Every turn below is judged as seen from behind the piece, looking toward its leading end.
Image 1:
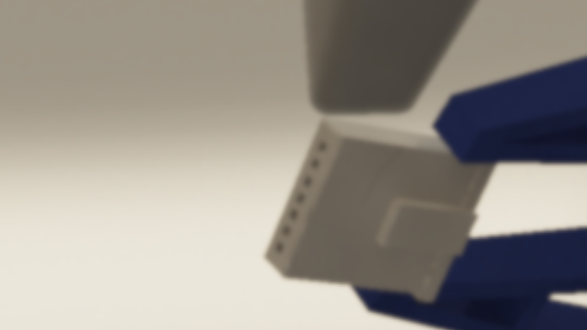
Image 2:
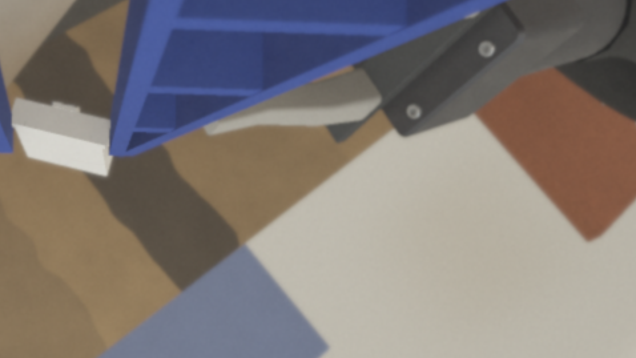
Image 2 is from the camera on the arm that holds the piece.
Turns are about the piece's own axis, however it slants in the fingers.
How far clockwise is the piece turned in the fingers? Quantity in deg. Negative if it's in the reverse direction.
14

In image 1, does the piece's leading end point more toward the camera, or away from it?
Toward

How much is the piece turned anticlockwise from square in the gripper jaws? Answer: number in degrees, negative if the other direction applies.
-14
